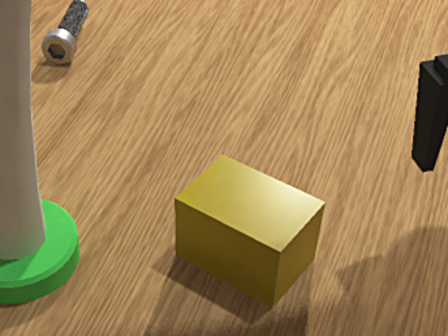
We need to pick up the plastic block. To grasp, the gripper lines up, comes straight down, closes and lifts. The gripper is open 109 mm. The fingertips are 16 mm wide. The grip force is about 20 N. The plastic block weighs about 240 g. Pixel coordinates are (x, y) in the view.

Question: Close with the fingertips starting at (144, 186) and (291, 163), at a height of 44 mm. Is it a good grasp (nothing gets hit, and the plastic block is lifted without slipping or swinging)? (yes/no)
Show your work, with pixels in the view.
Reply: Way in: clear.
The fingers overlap it by 12 mm from their tips.
They meet a corner or a slope.
That's too steep for friction to hold.
Answer: no
